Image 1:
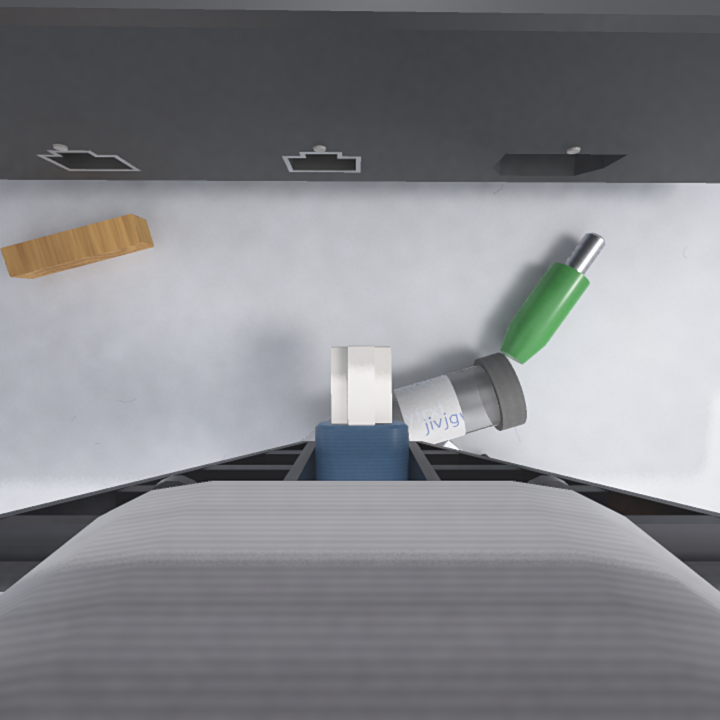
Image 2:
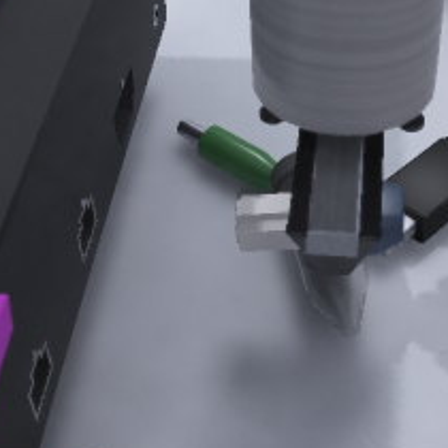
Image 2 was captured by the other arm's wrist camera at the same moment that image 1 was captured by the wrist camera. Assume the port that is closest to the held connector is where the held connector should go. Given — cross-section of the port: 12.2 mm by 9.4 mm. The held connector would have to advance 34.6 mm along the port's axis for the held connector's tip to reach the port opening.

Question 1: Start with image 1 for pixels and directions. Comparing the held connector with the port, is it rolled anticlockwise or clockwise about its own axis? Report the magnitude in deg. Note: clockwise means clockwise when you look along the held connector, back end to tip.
Anticlockwise, 1°
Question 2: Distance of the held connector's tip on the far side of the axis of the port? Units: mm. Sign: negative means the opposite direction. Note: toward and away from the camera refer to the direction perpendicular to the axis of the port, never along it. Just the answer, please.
+2
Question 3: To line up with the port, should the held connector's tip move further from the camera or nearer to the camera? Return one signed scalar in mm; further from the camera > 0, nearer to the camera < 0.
-2
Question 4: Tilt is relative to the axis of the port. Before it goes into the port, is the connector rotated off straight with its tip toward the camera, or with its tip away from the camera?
It's rotated with its tip away from the camera.
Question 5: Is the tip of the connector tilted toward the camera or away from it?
away
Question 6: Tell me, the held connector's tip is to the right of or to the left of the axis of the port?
Right
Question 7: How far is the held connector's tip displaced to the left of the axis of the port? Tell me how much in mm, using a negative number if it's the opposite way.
-7
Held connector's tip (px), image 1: [361, 347]
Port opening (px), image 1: [323, 164]
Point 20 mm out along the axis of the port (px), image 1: [324, 272]
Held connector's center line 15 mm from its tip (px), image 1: [361, 422]
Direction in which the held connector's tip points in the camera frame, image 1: [-0.01, -1.00, 0.06]
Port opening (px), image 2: [87, 229]
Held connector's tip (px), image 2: [240, 223]
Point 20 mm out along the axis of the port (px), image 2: [172, 235]
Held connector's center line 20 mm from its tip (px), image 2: [326, 218]
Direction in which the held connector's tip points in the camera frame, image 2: [-0.97, 0.07, 0.24]
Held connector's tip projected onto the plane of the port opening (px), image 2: [95, 213]
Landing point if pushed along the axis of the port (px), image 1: [361, 168]
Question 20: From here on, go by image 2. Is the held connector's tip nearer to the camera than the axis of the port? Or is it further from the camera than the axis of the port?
Further
